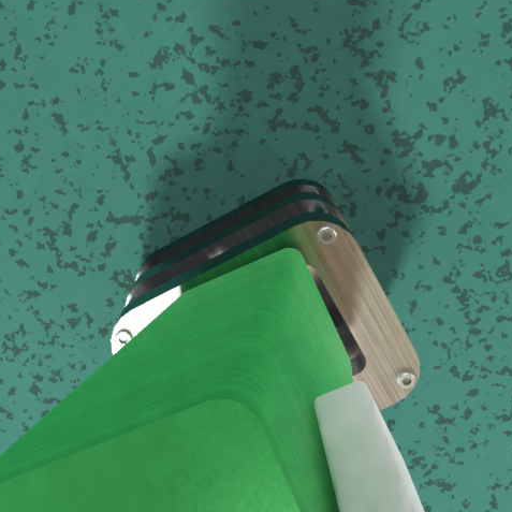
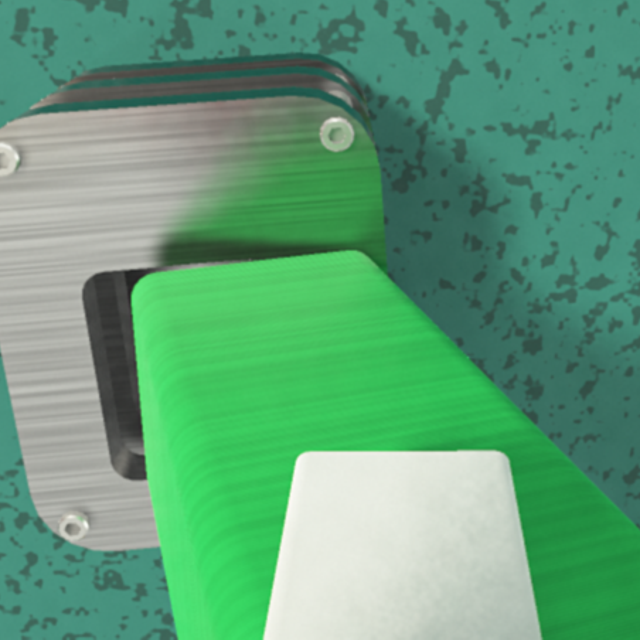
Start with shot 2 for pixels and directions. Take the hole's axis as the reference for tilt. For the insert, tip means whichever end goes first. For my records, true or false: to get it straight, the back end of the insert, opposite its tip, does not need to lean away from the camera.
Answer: False

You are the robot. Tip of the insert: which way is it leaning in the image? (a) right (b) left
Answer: b

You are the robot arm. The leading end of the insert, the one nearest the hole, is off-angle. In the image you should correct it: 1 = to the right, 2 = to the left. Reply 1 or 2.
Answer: 1

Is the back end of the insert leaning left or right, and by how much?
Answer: Right, 14°

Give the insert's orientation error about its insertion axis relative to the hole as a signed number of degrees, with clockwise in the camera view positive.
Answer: 3°

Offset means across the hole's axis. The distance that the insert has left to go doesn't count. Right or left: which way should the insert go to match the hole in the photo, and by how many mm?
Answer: Left, 7 mm

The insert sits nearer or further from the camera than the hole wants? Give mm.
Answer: Nearer, 3 mm.
